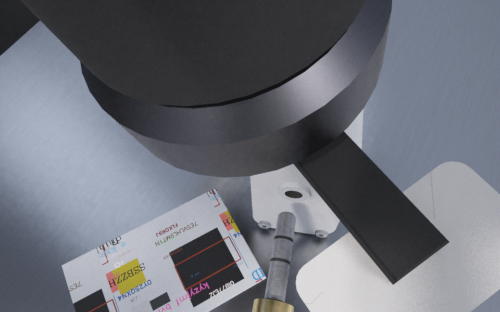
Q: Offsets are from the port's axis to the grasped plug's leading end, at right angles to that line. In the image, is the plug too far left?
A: Yes
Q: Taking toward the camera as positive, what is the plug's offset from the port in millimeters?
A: 4 mm
